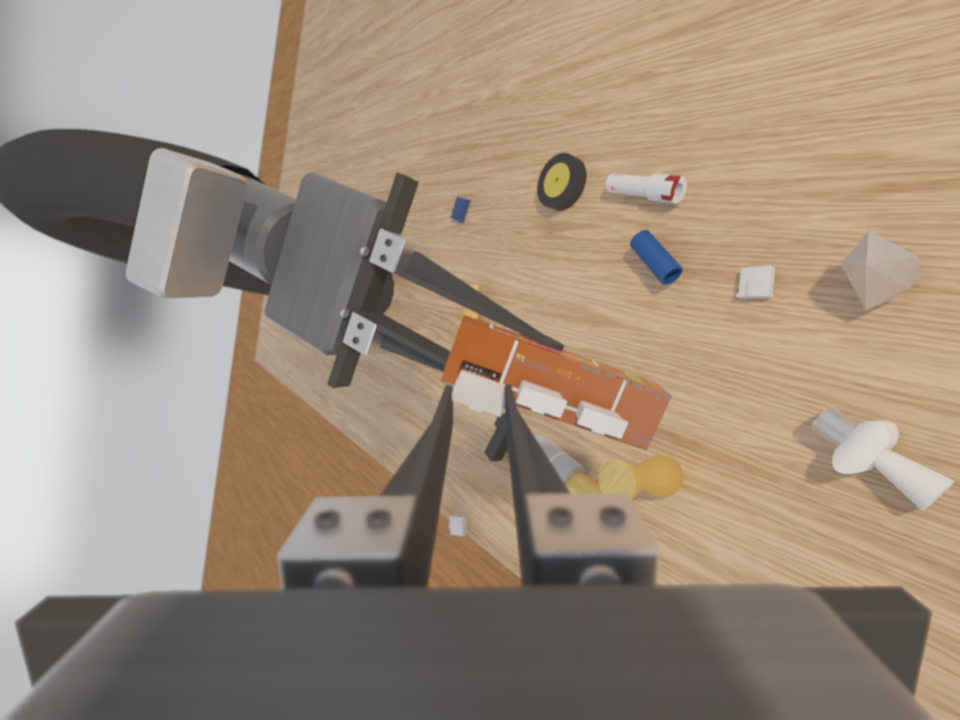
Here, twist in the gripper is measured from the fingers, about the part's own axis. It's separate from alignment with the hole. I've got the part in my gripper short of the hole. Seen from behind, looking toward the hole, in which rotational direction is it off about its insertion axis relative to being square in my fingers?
Clockwise
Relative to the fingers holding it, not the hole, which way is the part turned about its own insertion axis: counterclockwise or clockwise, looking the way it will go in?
Clockwise
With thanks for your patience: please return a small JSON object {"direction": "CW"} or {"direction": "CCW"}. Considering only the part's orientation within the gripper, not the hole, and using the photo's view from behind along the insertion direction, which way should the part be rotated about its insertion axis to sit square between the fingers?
{"direction": "CCW"}
